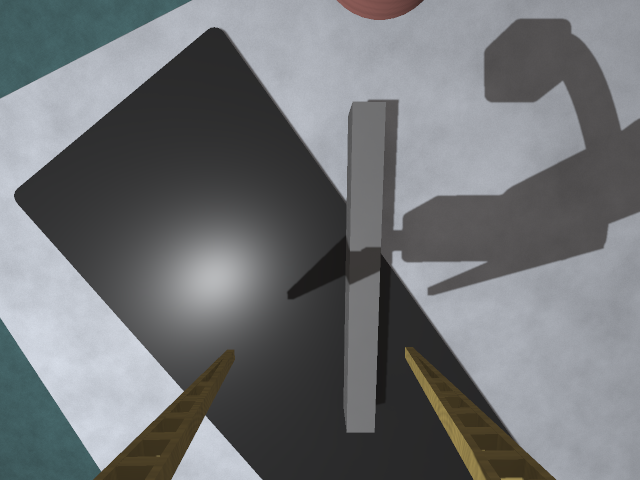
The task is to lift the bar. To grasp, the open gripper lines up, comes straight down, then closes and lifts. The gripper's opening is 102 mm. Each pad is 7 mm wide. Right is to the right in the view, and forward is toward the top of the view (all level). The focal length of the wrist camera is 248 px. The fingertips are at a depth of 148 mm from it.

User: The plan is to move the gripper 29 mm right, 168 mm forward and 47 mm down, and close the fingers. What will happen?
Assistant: The fingers miss it, and close on air.

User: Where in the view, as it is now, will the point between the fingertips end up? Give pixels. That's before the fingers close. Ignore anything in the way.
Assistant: (361, 90)
